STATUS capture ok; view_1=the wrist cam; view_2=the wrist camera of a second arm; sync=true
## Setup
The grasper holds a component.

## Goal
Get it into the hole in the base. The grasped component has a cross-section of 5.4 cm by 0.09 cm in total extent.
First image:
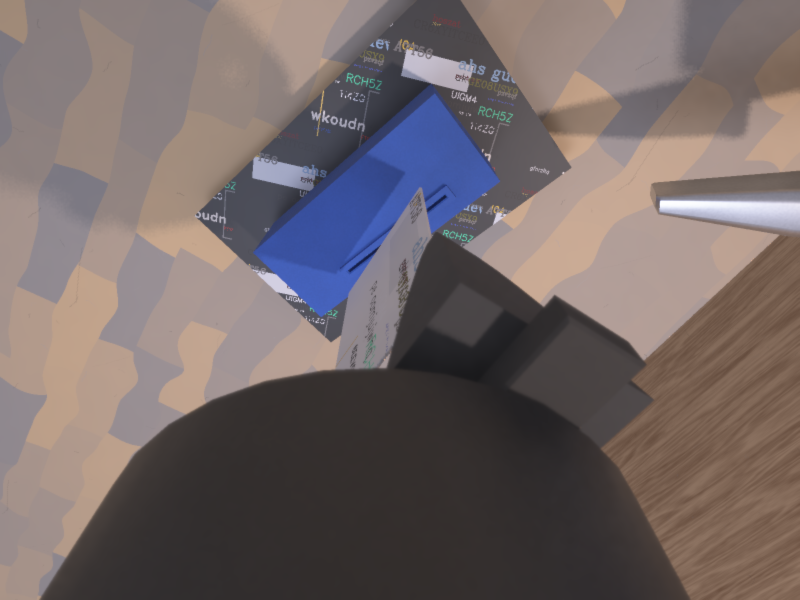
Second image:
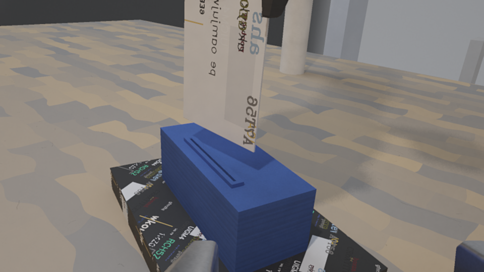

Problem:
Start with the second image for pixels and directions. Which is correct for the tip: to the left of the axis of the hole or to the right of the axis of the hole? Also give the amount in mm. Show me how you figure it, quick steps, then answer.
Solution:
Tip at (216, 133), hole at (210, 156)
Gap along the axis ≈ 12.1 mm
Pushed straight in, it lands at (215, 153)
Its miss has a component of 4.8 px to the right
Scale that way ≈ 1.86 px/mm
Offset = 4.8 / 1.86 = 2.6 mm
Answer: 2.6 mm right
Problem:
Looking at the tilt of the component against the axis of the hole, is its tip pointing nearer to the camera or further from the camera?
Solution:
Further
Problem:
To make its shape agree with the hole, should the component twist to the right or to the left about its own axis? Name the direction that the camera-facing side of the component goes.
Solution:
Left
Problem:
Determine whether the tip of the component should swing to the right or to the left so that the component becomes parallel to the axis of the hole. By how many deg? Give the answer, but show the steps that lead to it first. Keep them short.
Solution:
Tip at (216, 133)
50 mm back along its center line: (221, 38)
If it were straight, that would be at (218, 37)
The difference has a component of 2.5 px to the right
At about 2.11 px/mm, that's 2.5 / 2.11 = 1.2 mm
Its back end leans asin(1.2 / 50) = 1° that way, so its tip points to the left
Answer: 1 degree right
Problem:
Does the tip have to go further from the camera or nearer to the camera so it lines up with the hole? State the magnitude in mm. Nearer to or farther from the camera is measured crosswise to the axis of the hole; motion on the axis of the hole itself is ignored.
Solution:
3.9 mm nearer
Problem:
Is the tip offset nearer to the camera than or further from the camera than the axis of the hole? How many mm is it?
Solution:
3.9 mm further
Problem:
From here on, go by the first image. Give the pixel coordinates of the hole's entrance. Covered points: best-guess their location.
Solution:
(395, 235)
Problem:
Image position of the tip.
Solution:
(383, 243)
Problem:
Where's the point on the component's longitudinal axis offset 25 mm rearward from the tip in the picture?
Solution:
(382, 268)
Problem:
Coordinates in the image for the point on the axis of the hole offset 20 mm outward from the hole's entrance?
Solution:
(393, 255)
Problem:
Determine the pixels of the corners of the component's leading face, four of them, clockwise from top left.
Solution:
(417, 189), (419, 190), (352, 291), (350, 290)
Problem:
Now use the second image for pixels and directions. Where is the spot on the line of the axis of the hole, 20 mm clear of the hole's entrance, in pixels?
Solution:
(211, 122)
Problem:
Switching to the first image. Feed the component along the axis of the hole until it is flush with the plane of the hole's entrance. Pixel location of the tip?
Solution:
(384, 232)
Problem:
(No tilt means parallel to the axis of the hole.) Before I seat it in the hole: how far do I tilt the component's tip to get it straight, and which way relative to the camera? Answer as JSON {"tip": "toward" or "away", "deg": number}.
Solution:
{"tip": "toward", "deg": 2}
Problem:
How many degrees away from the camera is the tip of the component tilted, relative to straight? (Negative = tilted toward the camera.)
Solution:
2°
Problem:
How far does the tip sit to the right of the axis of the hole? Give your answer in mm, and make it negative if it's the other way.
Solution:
-4.5
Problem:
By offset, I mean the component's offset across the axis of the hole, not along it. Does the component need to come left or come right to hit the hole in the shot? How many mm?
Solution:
Right, 4.5 mm
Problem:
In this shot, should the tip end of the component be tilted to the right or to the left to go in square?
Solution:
It should be tilted to the right.
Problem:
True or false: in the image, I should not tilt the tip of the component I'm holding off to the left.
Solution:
True
